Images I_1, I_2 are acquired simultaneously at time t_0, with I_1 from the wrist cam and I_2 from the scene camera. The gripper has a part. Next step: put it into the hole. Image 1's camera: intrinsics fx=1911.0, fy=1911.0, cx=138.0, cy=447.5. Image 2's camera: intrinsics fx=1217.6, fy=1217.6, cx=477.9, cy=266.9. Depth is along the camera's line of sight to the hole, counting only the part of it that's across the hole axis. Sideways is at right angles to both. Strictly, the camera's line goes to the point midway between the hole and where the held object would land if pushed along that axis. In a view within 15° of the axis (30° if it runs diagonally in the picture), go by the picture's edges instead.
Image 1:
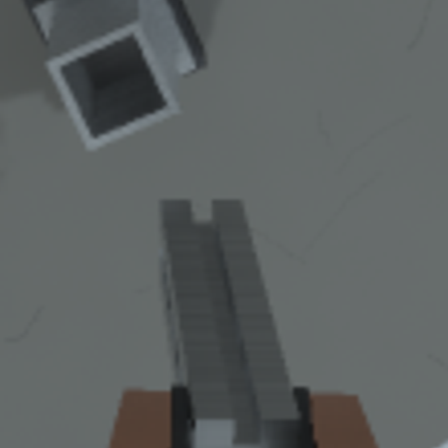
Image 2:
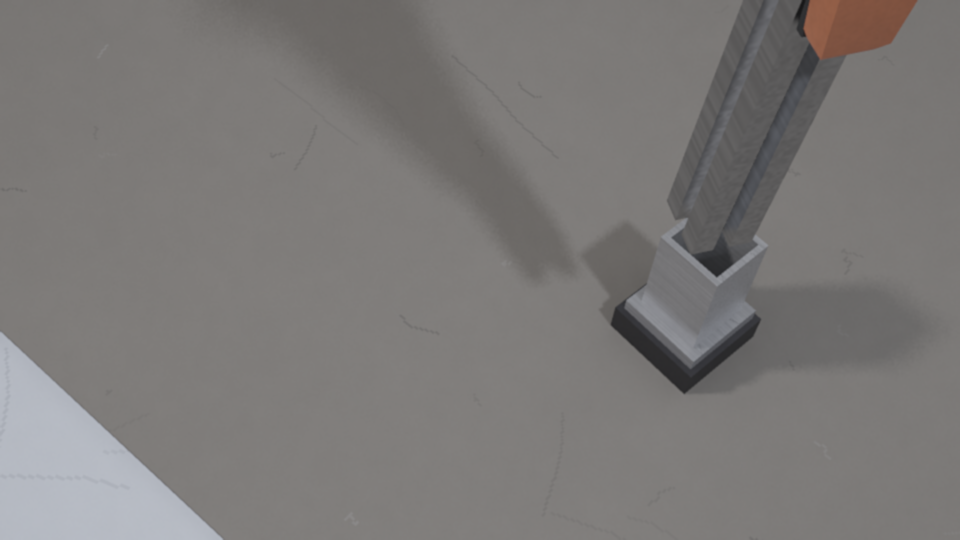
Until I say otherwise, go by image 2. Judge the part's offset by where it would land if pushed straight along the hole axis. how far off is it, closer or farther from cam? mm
closer, 15.4 mm
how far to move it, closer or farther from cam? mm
farther, 15.4 mm
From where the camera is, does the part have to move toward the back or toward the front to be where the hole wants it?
back
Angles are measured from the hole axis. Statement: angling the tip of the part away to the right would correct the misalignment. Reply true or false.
true
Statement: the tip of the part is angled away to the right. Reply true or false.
false
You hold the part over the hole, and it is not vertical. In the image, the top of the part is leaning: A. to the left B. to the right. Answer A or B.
B
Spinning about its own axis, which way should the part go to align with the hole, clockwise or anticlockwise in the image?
It should go anticlockwise.
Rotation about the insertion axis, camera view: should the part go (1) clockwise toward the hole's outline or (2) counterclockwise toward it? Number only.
2
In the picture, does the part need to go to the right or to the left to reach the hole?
It needs to go to the right.
